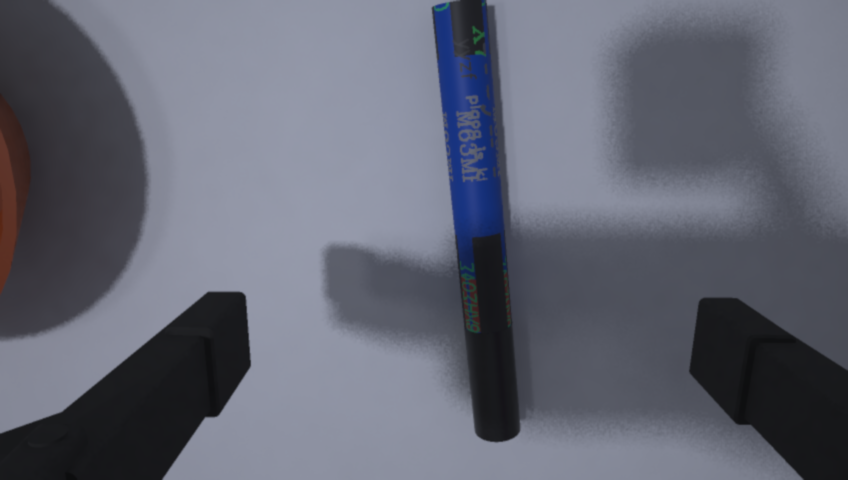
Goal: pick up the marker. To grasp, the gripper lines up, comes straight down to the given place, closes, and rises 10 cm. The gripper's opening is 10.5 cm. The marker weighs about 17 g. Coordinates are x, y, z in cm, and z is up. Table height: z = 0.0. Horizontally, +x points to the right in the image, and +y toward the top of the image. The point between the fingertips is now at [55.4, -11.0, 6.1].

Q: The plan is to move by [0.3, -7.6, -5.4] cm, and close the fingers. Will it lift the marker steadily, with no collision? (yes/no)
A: no

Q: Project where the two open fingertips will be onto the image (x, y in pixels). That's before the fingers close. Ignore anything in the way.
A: [318, 464] and [608, 468]

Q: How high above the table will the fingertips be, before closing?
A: 0.6 cm

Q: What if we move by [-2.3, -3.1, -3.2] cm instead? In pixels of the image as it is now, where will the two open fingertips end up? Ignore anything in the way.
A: [214, 380] and [558, 385]

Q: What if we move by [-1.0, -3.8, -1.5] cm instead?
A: [239, 435] and [616, 441]

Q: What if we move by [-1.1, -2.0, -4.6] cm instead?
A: [264, 330] and [589, 335]

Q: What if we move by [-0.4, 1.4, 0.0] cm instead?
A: [225, 274] and [680, 279]

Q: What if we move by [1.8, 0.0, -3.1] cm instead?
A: [344, 287] and [708, 292]

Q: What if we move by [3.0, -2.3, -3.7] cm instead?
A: [389, 350] and [730, 354]

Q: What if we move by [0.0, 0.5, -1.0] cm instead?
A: [259, 297] and [677, 302]
